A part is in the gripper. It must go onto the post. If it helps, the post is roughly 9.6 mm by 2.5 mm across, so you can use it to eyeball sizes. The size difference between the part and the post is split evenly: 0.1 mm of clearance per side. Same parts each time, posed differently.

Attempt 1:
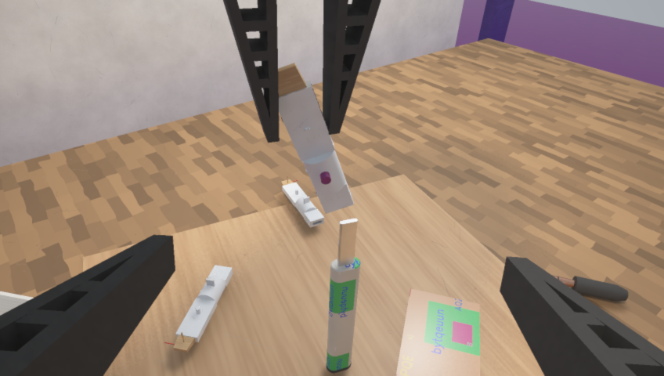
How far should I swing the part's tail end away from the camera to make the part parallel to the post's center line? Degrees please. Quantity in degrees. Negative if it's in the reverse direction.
9

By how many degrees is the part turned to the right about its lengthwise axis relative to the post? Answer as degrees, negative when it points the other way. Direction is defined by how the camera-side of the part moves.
-11

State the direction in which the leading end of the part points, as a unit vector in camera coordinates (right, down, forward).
[0.29, 0.70, 0.65]

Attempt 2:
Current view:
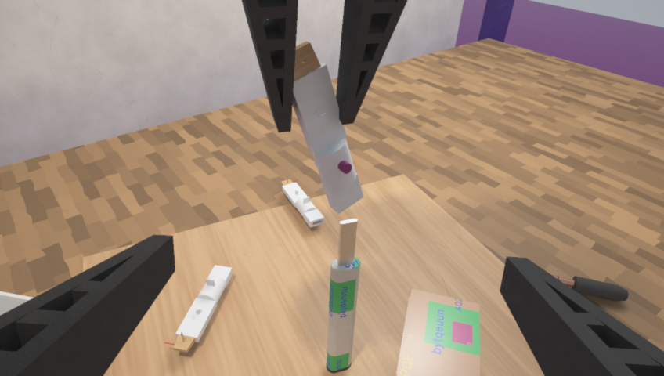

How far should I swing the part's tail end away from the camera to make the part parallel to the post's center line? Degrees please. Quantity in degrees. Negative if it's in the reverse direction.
8

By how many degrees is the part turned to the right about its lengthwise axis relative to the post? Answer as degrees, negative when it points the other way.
14

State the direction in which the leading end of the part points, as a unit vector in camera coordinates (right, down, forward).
[0.25, 0.73, 0.64]

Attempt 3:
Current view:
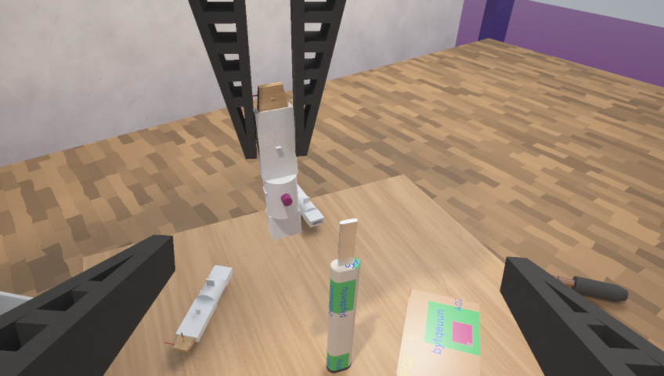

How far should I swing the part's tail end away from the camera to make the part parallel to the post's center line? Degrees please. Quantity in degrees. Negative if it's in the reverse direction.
0

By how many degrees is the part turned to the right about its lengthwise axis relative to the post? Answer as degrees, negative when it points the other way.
3

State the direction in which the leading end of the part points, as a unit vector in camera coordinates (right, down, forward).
[0.02, 0.82, 0.58]

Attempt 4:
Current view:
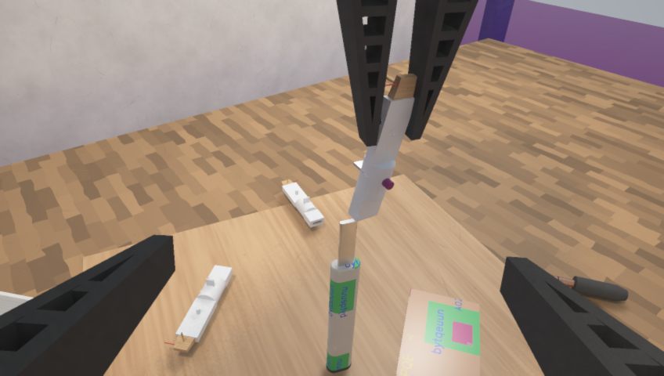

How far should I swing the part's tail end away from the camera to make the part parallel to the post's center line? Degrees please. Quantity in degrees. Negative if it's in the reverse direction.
0

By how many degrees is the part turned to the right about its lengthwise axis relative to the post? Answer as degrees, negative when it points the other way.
17

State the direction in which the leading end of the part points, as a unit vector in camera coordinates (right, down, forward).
[-0.20, 0.79, 0.58]
